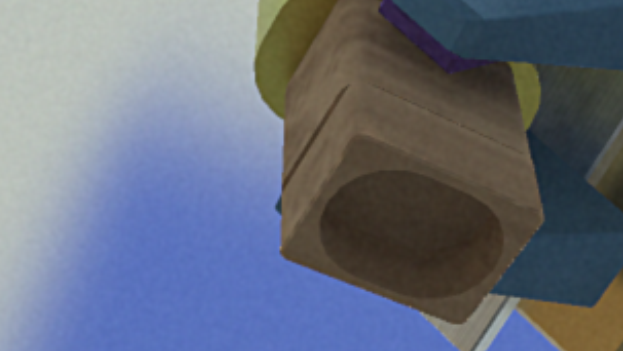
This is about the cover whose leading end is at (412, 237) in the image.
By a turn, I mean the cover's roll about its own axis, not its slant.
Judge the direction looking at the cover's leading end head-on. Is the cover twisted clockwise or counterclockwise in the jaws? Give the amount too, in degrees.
4 degrees clockwise

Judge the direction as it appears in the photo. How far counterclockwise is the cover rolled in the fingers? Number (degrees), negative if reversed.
-4
